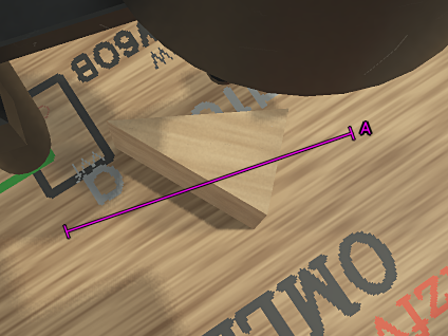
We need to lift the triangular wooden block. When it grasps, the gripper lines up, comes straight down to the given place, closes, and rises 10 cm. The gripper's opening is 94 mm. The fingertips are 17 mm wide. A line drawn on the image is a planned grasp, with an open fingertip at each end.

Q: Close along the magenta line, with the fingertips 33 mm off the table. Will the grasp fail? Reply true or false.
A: true
